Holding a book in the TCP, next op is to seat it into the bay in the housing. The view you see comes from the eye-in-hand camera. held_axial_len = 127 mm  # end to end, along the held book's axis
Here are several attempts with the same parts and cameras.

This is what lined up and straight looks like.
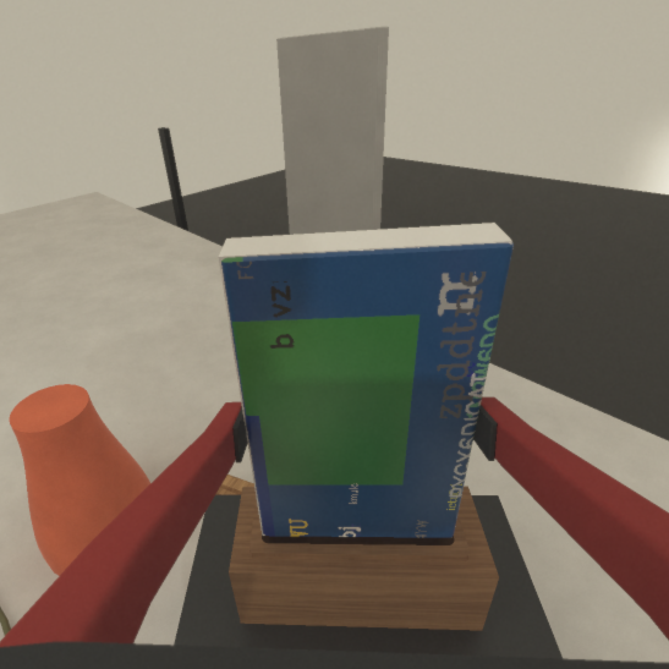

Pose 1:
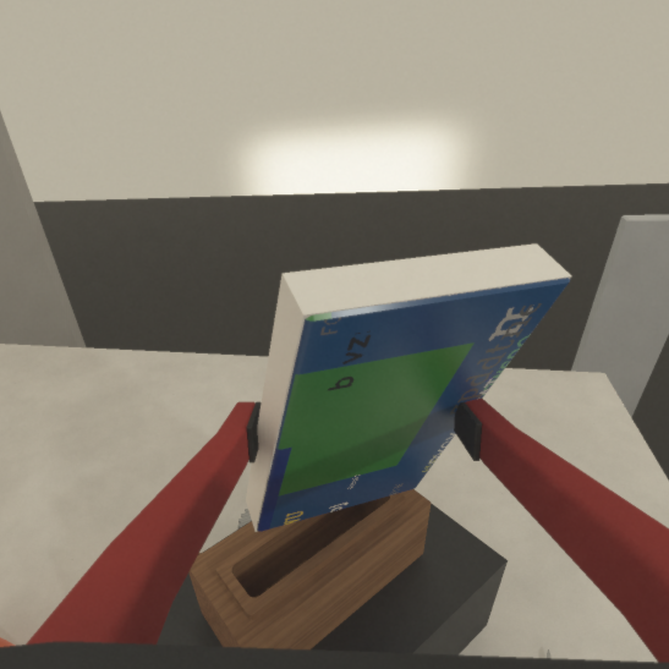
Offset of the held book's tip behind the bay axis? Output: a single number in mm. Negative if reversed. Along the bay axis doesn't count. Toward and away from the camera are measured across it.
12

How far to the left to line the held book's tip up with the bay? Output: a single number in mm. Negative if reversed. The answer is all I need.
9

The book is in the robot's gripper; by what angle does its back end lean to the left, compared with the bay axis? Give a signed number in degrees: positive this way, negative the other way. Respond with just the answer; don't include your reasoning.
-12

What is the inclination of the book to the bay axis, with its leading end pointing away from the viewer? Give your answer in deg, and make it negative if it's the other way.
15

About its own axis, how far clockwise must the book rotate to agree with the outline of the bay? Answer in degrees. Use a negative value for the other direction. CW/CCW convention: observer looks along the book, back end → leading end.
-18

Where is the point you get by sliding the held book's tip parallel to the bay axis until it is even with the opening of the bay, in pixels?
(334, 510)

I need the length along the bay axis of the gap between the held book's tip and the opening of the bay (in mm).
12

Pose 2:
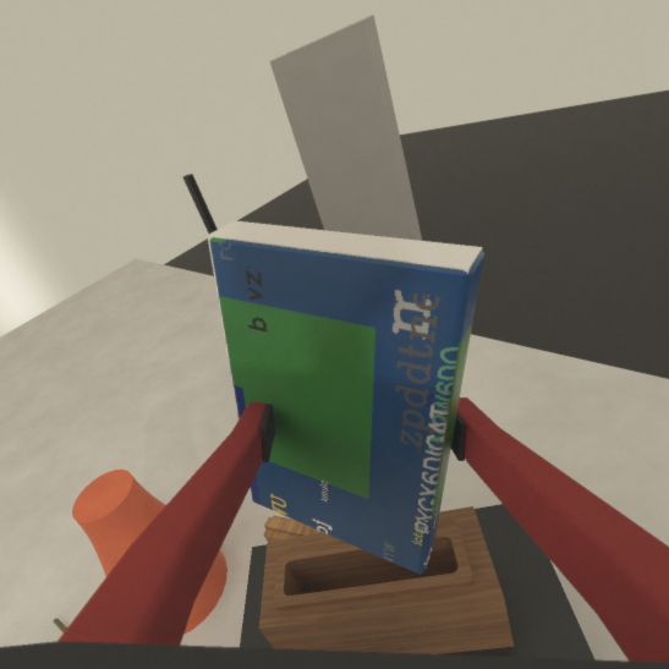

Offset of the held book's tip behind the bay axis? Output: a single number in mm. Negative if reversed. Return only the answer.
2

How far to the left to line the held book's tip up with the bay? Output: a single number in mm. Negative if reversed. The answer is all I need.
-3

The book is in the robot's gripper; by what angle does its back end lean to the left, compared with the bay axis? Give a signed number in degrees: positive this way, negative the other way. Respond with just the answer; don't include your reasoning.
-15

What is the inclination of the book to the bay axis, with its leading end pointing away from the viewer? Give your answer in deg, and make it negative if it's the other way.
5

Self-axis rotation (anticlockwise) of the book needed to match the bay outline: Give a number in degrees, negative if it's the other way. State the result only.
27

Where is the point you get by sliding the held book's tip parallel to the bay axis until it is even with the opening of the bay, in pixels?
(357, 566)

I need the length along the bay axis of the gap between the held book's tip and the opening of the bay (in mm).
34
